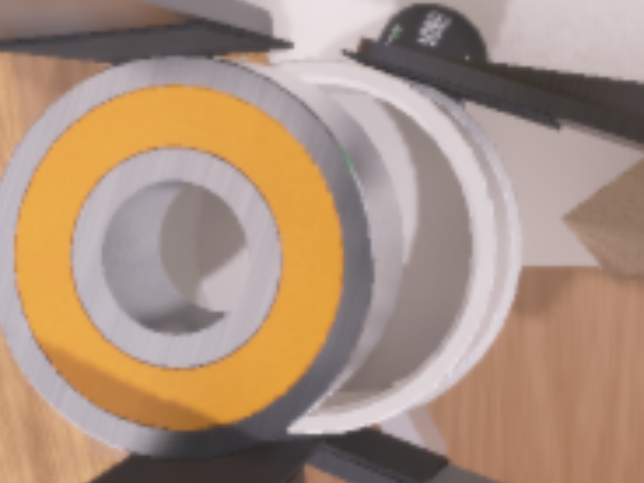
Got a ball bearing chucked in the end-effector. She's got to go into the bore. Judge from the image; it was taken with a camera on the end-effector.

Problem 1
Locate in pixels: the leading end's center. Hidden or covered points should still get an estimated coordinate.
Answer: (224, 243)

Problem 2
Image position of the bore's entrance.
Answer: (309, 244)

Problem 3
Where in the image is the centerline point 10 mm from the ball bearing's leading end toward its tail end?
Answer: (198, 250)

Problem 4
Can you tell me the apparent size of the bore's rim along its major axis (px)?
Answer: 327 px

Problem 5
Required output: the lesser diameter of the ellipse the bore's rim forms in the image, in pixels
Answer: 314 px

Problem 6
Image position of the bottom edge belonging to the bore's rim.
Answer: (321, 408)

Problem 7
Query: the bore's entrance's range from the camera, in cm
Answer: 19.4 cm

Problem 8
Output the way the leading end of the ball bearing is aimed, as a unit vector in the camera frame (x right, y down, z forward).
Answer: [0.19, 0.00, 0.98]

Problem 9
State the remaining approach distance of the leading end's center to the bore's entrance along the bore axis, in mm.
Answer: Unclear when looking along the axis: probably 18 to 39 mm. A side view would help.

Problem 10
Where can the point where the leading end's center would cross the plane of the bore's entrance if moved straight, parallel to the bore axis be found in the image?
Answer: (277, 239)

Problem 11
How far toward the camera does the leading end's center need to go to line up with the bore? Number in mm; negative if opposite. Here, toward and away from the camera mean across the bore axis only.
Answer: +4.7

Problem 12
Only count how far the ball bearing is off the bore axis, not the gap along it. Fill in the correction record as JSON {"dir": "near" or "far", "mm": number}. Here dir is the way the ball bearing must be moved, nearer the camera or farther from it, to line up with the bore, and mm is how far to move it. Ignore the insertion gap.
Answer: {"dir": "near", "mm": 4.7}

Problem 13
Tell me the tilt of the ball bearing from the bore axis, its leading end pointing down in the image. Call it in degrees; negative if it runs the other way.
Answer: -4
